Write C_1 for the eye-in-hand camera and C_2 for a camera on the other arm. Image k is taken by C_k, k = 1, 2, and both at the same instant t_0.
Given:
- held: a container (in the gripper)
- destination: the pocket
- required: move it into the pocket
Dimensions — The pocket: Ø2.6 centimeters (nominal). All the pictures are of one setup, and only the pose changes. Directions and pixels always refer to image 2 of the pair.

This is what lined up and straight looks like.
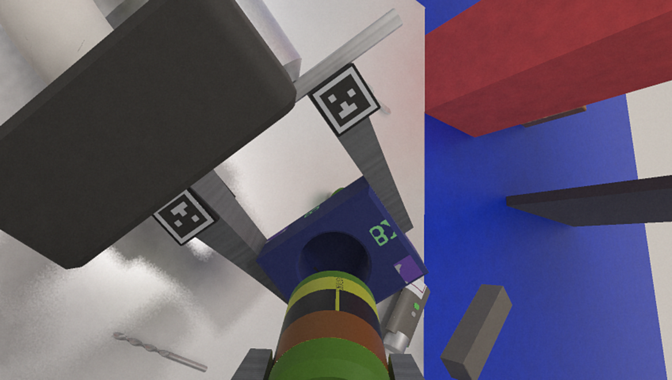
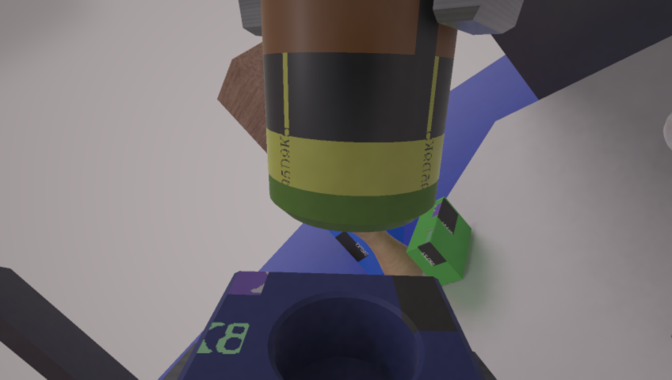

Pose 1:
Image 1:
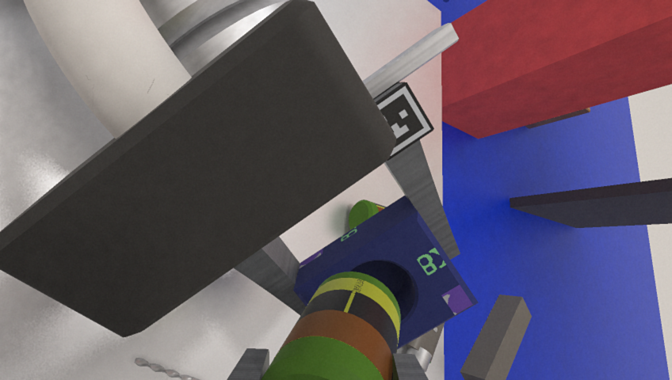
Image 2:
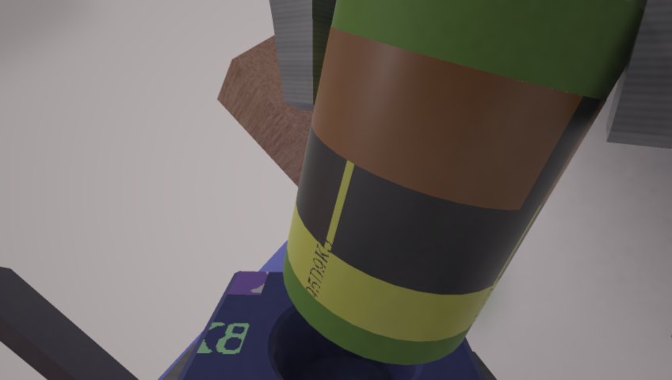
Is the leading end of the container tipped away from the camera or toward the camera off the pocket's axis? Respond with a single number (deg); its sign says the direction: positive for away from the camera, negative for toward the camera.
7

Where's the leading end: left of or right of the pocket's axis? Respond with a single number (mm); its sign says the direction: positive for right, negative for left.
3.6

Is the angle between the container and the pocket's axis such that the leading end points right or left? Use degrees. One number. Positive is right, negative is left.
-12

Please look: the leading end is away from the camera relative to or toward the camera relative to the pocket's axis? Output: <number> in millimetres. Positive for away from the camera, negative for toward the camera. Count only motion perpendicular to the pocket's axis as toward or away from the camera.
-9.7

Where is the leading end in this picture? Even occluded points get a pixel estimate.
[372, 288]

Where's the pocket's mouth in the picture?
[345, 337]

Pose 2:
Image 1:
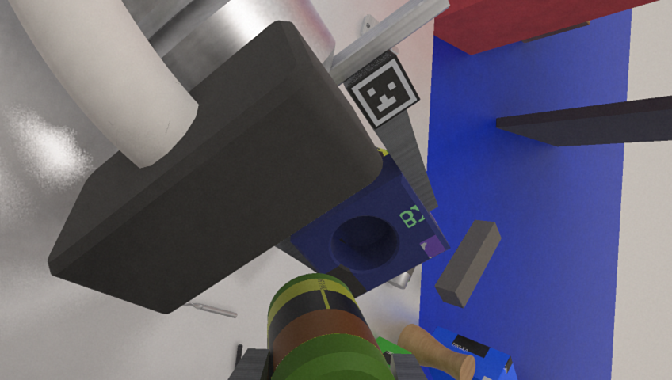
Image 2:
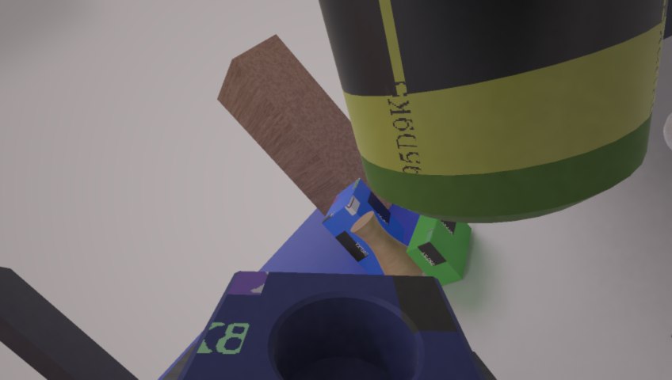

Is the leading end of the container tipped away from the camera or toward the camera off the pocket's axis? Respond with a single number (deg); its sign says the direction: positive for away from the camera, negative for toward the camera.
11

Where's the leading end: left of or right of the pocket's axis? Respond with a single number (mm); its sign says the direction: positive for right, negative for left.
16.1

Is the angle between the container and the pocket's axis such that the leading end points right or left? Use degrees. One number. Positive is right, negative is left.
15

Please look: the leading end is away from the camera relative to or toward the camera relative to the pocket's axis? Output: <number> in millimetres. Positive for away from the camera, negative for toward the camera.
-11.1

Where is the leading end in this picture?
[485, 166]

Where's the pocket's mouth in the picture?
[345, 337]
